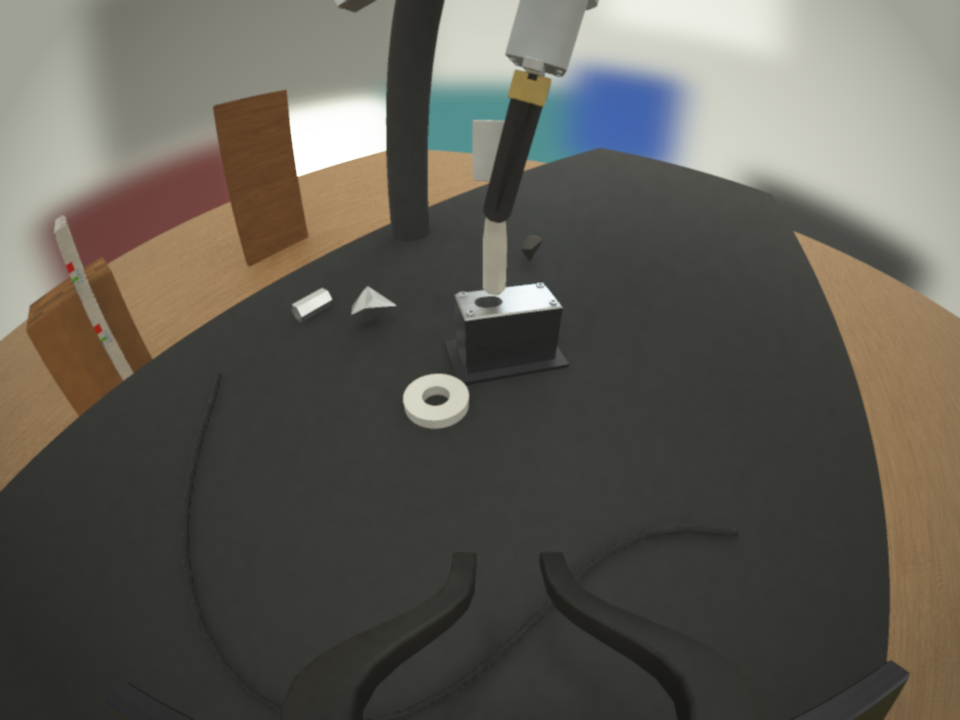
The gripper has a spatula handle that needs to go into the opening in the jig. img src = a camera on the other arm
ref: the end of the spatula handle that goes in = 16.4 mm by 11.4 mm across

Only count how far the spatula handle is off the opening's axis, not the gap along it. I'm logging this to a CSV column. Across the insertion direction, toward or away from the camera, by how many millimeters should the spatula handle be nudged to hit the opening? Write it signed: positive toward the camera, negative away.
5
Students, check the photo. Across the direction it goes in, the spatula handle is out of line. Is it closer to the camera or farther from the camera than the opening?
Farther
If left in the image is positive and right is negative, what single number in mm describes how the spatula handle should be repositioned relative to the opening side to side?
+4 mm
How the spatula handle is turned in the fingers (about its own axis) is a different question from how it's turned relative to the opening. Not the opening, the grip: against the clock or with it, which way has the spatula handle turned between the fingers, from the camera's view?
with
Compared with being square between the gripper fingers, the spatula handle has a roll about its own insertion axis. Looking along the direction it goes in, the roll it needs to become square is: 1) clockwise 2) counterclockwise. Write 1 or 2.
2
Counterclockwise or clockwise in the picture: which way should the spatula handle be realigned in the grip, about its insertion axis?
counterclockwise
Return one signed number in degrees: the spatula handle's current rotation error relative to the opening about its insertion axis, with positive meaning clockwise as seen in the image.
31
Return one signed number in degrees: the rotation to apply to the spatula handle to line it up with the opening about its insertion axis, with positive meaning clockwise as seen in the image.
-31
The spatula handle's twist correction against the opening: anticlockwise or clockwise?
The twist correction is anticlockwise.
